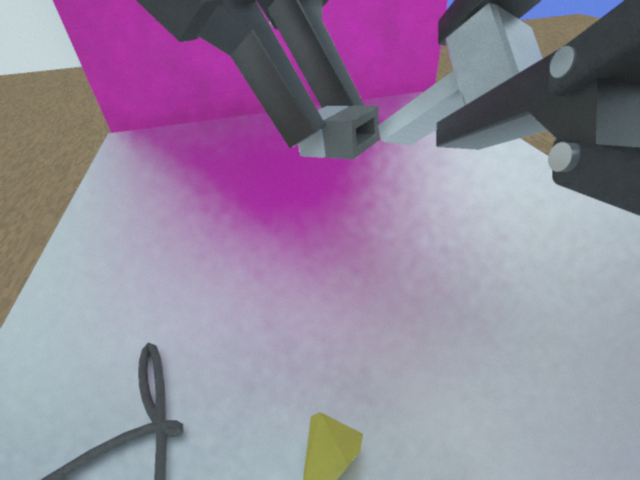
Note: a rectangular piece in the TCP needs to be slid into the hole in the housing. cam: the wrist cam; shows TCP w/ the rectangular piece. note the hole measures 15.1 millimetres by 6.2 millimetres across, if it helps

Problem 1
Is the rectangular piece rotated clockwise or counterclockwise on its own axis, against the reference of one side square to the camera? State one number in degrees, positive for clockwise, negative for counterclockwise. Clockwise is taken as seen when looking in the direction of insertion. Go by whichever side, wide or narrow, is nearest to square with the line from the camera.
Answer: 27.6
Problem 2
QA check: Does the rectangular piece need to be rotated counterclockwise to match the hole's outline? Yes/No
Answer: Yes
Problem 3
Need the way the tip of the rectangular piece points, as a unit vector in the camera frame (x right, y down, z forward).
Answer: [-0.57, 0.26, 0.78]
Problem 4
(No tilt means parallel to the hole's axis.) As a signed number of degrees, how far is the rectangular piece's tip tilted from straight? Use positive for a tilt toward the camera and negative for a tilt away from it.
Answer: -17.7°
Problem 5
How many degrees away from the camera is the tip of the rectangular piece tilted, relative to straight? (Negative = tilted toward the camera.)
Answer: 17.7°
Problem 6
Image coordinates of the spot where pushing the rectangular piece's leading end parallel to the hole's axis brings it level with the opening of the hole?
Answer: [364, 135]
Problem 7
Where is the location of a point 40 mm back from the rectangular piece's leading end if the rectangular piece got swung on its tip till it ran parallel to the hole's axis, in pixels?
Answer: [528, 139]
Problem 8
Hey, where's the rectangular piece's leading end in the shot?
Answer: [394, 136]
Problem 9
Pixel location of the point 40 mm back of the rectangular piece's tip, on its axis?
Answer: [509, 59]
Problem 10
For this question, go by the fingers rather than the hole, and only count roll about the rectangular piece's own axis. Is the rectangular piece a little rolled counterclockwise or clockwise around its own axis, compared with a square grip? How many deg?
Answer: counterclockwise, 3.9°
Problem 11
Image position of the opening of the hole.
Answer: [366, 131]
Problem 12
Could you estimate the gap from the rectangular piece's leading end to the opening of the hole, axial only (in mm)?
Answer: 11.2 mm
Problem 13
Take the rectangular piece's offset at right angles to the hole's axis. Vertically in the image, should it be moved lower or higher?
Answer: Higher
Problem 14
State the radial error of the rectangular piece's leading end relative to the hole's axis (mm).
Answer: 1.9 mm
